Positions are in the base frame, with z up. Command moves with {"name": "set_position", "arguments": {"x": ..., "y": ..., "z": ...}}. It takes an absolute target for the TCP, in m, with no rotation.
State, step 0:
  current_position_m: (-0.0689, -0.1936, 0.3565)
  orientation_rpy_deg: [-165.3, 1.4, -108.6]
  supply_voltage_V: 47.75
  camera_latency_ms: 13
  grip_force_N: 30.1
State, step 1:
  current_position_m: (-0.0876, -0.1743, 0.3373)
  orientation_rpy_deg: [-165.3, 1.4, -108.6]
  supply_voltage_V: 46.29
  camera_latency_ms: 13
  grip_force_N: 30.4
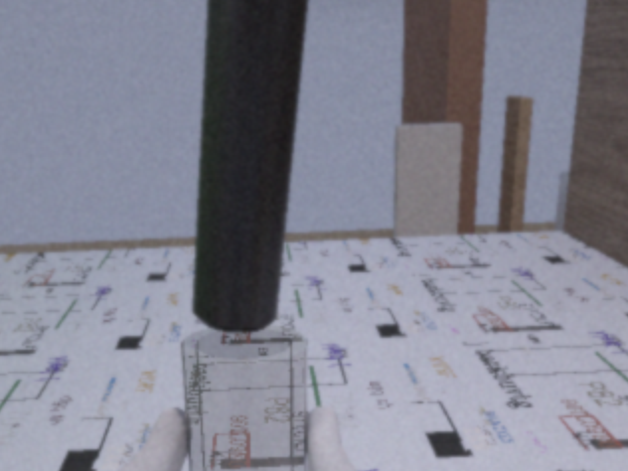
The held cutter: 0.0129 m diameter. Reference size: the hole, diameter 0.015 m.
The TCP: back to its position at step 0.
{"name": "set_position", "arguments": {"x": -0.0689, "y": -0.1936, "z": 0.3565}}
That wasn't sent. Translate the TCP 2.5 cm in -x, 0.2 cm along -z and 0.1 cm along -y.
{"name": "set_position", "arguments": {"x": -0.1126, "y": -0.1753, "z": 0.3353}}
